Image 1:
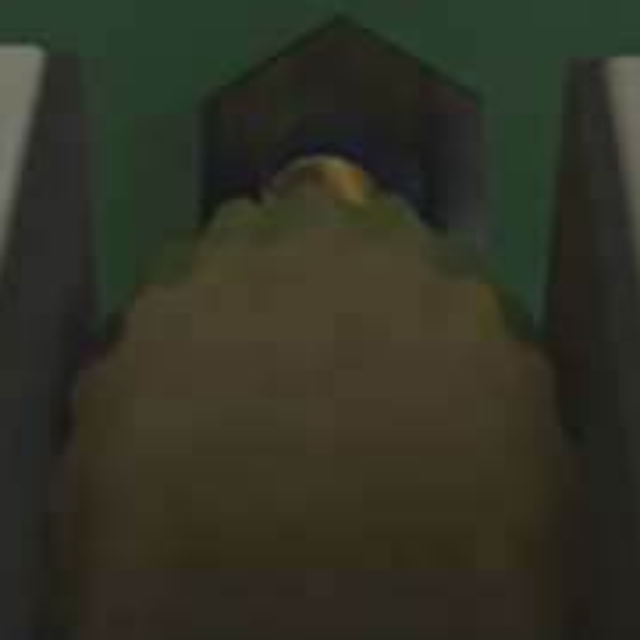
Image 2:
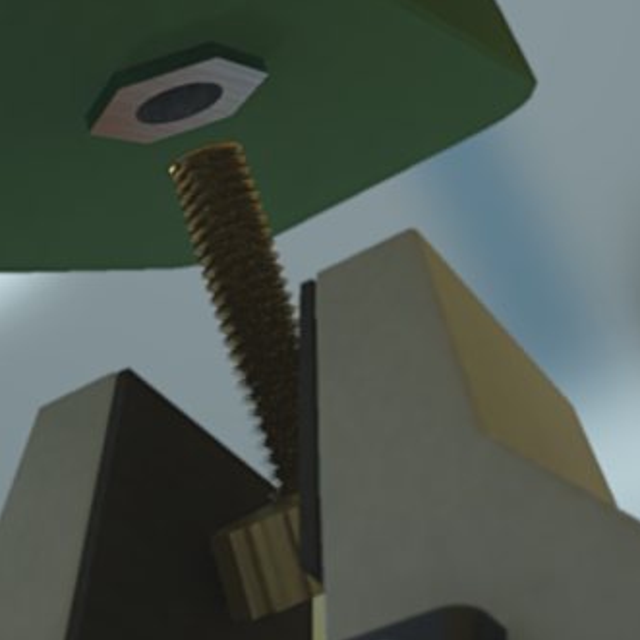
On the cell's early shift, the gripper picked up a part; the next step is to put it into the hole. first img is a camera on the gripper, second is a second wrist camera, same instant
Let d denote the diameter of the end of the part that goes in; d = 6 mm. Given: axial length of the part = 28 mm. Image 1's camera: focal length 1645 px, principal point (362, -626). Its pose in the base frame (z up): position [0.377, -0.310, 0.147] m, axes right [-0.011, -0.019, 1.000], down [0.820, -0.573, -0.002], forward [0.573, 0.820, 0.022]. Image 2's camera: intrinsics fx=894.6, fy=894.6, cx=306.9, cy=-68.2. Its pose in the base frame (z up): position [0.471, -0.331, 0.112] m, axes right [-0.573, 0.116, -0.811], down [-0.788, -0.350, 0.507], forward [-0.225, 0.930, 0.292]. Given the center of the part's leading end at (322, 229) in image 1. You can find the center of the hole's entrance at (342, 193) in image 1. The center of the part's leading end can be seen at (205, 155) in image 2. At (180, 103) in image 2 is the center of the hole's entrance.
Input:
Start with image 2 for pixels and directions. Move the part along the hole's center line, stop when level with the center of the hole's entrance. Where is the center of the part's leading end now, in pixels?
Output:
(188, 98)

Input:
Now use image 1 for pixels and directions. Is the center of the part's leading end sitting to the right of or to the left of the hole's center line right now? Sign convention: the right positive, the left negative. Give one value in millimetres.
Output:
-0.9

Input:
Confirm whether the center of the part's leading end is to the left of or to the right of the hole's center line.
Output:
Left

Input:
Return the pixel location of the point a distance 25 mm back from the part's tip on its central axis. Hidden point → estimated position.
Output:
(317, 480)

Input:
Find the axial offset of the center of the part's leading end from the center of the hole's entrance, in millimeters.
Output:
4.9 mm

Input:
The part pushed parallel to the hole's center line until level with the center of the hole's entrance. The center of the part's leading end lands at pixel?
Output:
(323, 195)

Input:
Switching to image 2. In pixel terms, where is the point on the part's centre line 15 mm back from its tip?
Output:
(270, 356)

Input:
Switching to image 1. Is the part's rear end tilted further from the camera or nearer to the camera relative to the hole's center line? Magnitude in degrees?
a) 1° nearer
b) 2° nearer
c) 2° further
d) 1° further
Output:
b

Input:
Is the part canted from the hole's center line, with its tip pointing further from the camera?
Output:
Yes

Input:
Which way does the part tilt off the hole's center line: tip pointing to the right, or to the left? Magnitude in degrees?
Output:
0°

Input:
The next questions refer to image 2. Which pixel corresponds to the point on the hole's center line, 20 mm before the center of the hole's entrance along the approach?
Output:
(256, 364)

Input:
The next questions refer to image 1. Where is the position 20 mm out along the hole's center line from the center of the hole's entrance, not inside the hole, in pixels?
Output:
(348, 372)
